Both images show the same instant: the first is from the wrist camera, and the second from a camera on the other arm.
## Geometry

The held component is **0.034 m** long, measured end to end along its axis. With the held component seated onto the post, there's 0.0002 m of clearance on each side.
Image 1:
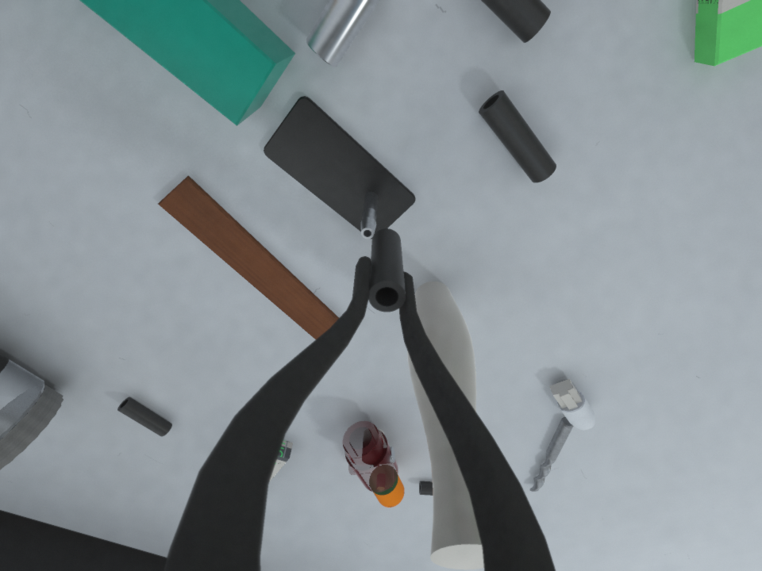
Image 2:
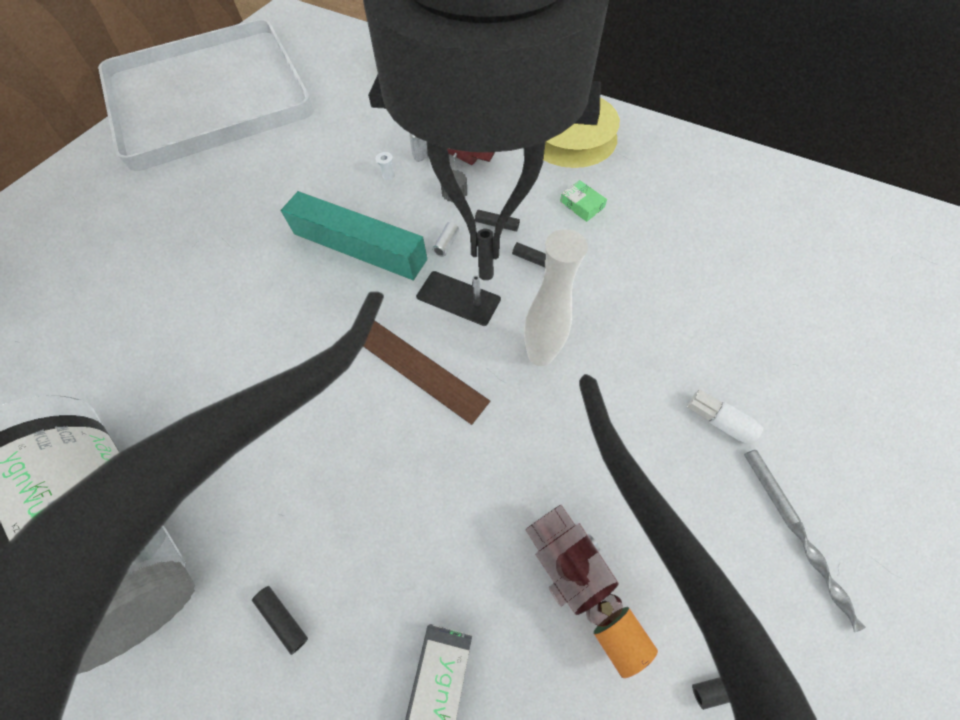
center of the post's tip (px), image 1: (367, 233)
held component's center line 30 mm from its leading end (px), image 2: (485, 239)
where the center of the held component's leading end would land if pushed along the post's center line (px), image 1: (386, 238)
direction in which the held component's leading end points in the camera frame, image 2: [0.02, 0.53, 0.85]
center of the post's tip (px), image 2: (475, 278)
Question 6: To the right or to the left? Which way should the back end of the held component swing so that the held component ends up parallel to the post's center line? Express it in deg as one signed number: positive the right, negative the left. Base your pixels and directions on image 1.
-1
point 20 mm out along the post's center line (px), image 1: (363, 267)
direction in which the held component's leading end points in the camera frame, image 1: [0.01, -0.52, 0.85]
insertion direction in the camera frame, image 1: [0.03, -0.61, 0.79]
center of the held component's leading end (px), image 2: (486, 275)
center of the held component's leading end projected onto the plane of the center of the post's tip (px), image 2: (486, 277)
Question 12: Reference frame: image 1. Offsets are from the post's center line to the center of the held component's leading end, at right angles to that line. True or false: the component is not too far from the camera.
False
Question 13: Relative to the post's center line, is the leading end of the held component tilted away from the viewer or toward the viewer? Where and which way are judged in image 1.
away
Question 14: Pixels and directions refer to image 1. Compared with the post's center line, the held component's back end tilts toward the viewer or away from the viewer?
toward
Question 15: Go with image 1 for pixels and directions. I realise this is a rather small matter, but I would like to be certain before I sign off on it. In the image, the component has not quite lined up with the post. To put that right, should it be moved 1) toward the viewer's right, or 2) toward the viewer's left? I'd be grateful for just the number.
2
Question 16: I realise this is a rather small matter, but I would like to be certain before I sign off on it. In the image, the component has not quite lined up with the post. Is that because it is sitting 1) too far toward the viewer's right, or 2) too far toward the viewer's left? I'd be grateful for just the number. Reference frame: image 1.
1
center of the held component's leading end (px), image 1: (386, 241)
